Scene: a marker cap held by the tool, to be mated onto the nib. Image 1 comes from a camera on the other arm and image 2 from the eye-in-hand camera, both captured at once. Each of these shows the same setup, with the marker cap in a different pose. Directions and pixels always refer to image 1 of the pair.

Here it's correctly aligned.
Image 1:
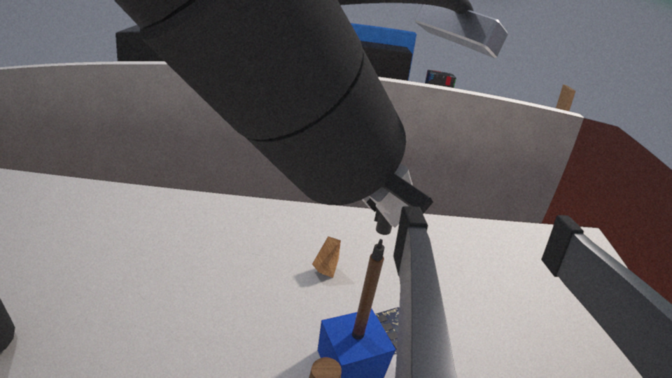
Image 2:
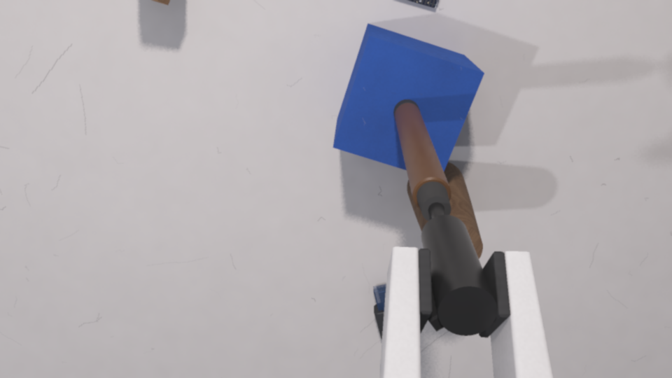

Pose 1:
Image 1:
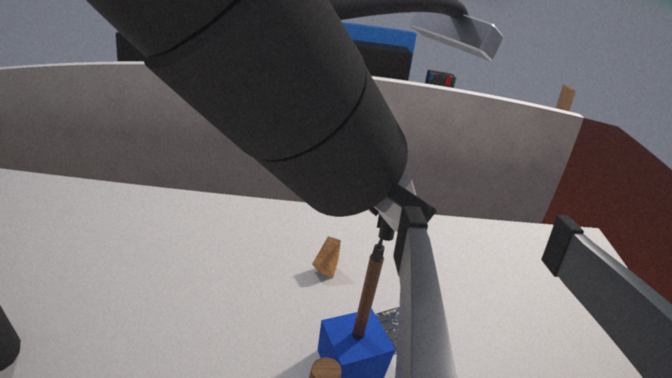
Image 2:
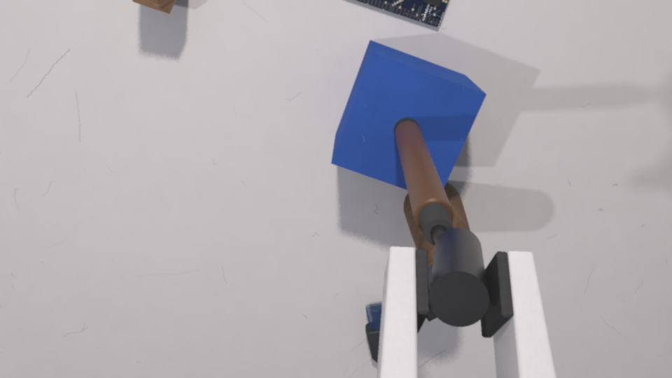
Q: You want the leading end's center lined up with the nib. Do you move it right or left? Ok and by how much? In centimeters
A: Left, 0.31 cm
